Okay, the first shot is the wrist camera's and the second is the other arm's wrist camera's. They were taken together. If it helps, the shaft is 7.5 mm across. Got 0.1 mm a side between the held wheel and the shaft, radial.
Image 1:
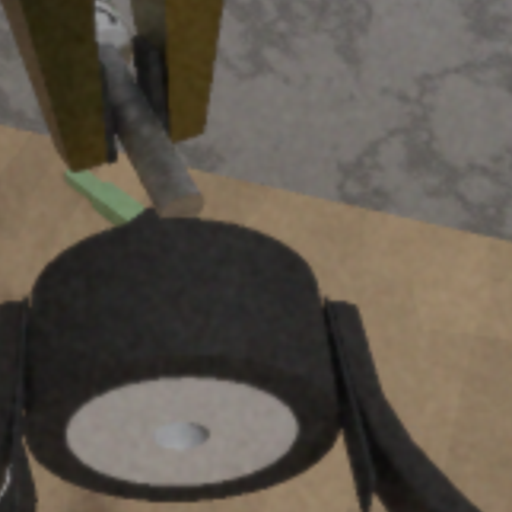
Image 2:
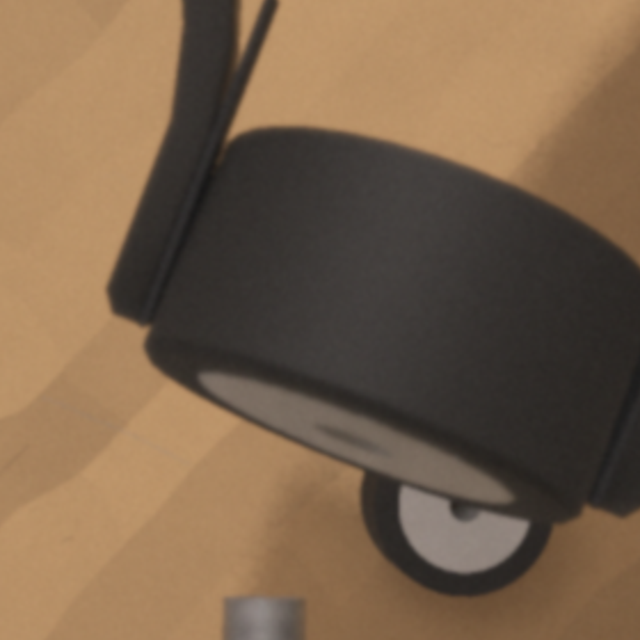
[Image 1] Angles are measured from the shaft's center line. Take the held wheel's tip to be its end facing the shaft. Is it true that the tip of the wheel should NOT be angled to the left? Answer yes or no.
no
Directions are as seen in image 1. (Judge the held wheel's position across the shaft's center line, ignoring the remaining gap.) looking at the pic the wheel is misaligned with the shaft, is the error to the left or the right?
to the left
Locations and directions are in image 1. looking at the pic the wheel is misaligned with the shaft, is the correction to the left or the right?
to the right
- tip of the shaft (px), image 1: [182, 210]
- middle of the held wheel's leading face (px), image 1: [173, 300]
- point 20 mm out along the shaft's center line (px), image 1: [239, 313]
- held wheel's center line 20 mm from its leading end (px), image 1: [181, 430]
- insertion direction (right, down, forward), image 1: [-0.36, -0.64, 0.68]
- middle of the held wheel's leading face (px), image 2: [353, 440]
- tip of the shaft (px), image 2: [264, 597]
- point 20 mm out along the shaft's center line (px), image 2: [267, 375]
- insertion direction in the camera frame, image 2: [-0.02, 0.99, -0.13]
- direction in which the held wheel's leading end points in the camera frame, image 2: [-0.37, 0.92, -0.15]
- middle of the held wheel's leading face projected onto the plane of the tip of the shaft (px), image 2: [352, 598]
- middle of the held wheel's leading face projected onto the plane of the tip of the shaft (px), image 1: [136, 227]
